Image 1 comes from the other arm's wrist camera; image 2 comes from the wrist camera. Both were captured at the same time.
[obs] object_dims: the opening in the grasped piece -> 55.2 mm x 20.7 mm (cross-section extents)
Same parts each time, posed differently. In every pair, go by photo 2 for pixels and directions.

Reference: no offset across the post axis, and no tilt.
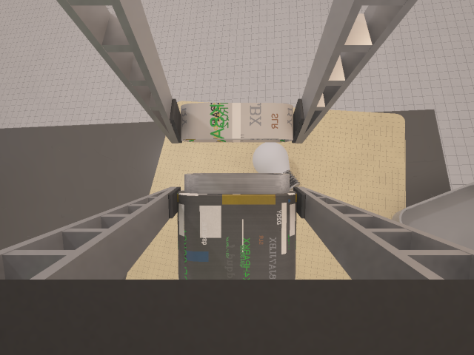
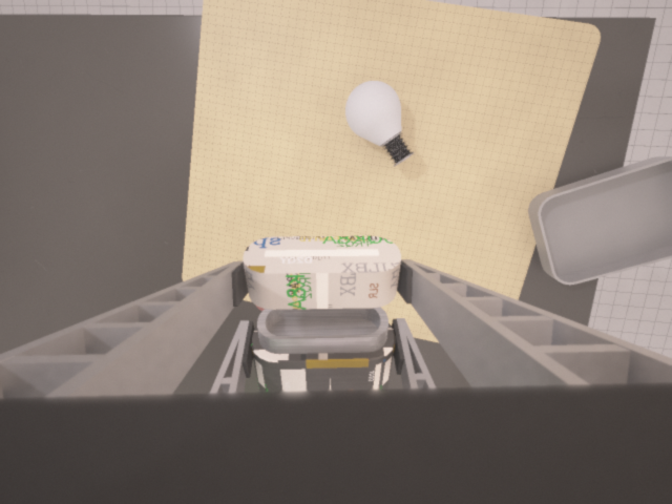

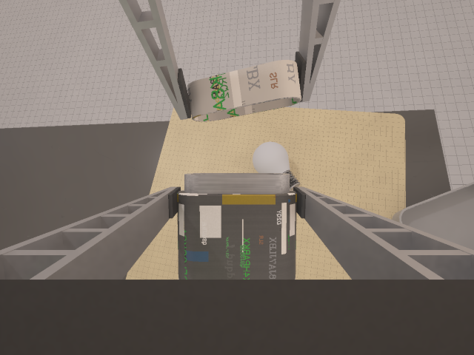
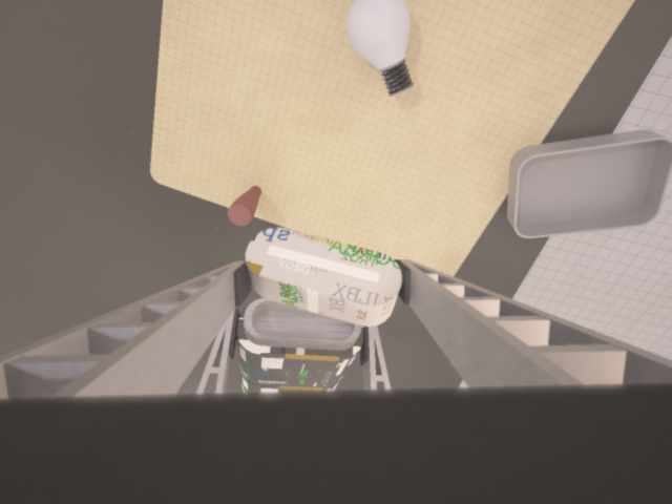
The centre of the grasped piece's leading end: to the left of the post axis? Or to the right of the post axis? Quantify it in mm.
right, 4 mm
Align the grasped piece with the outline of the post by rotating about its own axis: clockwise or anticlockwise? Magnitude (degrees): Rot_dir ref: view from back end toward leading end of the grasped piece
anticlockwise, 16 degrees
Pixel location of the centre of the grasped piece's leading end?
[322, 287]
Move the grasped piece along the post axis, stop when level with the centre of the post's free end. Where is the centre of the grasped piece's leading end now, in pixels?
[312, 321]
